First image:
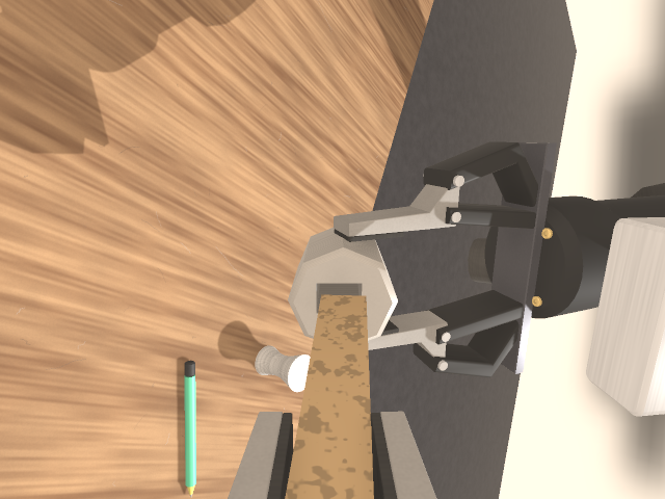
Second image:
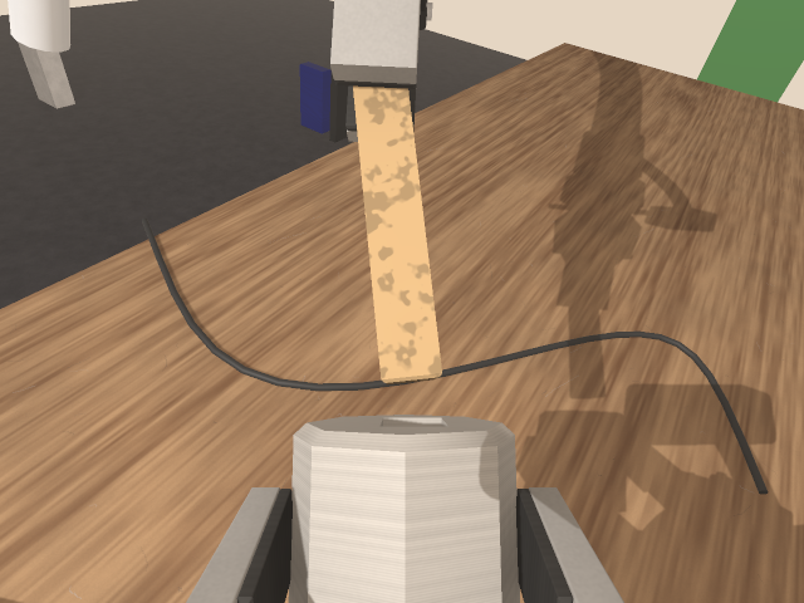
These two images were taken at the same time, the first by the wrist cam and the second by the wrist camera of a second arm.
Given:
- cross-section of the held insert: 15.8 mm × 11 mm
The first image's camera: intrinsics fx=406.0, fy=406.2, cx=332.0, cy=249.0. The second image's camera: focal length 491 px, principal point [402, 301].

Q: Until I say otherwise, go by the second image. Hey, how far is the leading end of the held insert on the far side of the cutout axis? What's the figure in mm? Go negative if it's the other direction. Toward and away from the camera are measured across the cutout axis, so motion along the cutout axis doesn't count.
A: -1.7
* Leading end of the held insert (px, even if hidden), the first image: [343, 308]
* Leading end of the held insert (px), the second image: [411, 381]
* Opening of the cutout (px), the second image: [413, 421]
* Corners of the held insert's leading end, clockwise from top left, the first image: [323, 295], [364, 296], [363, 320], [323, 319]
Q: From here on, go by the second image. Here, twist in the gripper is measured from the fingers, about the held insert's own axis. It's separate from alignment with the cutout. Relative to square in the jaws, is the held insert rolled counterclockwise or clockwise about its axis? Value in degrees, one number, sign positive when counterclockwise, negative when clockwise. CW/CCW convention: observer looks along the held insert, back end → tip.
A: 0
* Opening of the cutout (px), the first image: [338, 298]
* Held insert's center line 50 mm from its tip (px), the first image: [336, 411]
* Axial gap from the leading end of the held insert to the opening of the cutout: 7.8 mm
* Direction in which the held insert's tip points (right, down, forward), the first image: [0.06, -0.37, 0.93]
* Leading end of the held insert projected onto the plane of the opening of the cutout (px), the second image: [411, 422]
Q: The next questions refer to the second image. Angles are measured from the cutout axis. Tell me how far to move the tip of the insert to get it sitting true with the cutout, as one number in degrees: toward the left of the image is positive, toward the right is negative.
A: 6°
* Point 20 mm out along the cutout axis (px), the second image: [412, 319]
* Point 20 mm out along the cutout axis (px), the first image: [338, 322]
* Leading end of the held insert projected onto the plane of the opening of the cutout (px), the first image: [343, 299]
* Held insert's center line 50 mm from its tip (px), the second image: [385, 144]
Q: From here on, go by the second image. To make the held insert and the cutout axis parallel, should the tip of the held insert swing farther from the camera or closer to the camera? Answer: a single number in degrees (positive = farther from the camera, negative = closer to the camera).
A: 2
